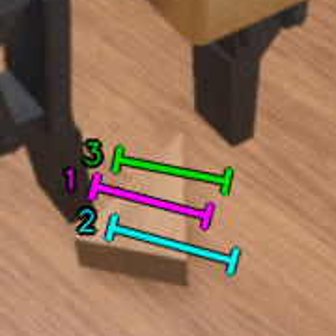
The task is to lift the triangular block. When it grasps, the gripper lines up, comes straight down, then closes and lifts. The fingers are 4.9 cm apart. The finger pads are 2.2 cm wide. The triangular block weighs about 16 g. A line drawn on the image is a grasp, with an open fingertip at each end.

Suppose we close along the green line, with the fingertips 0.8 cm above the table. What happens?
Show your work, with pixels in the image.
Open fingertips: [117, 159] and [226, 181]
Way in: clear.
The fingers overlap it by 0.9 cm from their tips.
Width at the pads: 1.6 cm
Once gripped, the pads press on it about 20° from head-on.
Weight: about 16 g
Center of mass: [149, 221], 3.0 cm horizontally from the middle of where it's gripped
The pads can hold that.
Answer: It's held firmly, and lifts cleanly.
